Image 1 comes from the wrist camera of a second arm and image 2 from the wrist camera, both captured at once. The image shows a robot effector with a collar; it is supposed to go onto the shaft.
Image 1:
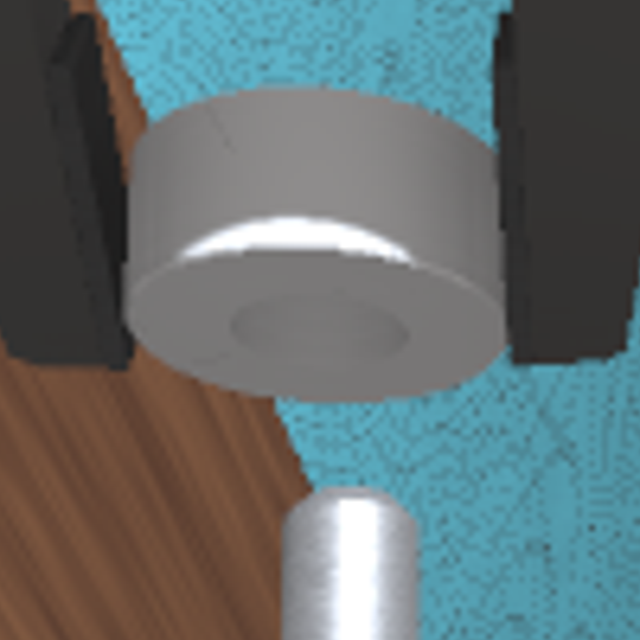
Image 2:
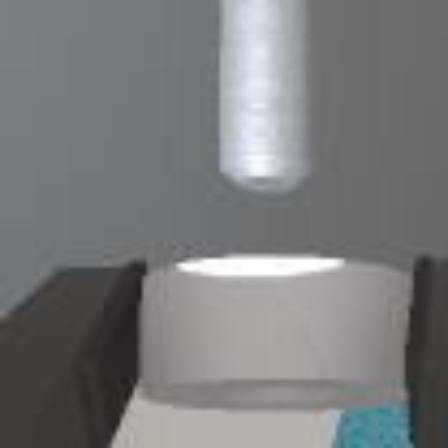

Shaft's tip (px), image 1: (352, 500)
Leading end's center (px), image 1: (319, 332)
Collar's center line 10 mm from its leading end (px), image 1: (322, 206)
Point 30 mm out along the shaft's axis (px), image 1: (359, 129)
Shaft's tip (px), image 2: (267, 184)
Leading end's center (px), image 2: (280, 283)
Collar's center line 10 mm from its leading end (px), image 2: (280, 378)
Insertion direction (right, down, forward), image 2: [-0.02, -0.99, 0.15]
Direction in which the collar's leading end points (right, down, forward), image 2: [-0.02, -0.99, 0.15]
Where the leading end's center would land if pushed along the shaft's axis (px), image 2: (281, 174)
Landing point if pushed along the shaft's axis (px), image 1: (316, 482)
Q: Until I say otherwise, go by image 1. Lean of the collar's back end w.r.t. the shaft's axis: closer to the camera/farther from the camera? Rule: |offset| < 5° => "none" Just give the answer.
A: none
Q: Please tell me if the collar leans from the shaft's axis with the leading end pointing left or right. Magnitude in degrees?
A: 0°
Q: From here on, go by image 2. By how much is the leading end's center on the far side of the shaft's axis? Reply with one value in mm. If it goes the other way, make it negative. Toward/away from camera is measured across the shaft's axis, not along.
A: -4.2
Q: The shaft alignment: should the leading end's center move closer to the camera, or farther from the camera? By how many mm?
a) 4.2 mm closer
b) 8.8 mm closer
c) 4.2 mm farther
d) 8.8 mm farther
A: c
